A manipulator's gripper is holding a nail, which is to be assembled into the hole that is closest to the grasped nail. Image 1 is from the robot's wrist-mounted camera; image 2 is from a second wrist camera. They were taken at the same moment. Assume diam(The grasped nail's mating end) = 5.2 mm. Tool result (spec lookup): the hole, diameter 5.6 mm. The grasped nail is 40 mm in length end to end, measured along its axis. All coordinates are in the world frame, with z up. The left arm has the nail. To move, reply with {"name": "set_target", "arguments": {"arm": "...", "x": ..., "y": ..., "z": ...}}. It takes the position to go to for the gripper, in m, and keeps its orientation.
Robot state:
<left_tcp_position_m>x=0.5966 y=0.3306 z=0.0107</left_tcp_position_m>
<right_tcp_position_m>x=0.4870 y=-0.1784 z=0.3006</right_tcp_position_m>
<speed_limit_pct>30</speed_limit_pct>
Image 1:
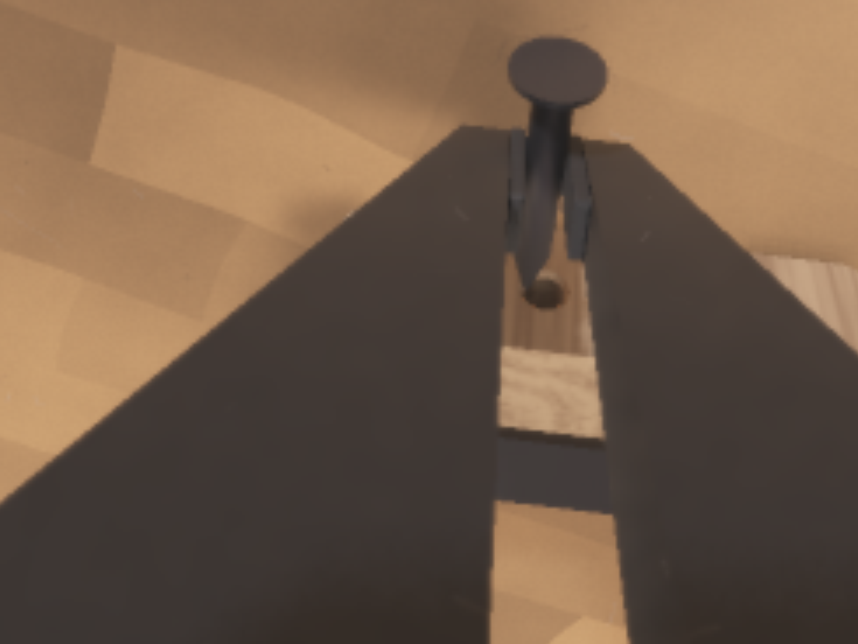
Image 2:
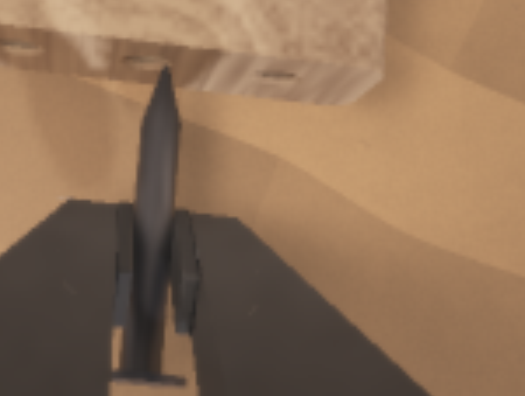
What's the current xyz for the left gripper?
x=0.5966 y=0.3306 z=0.0107
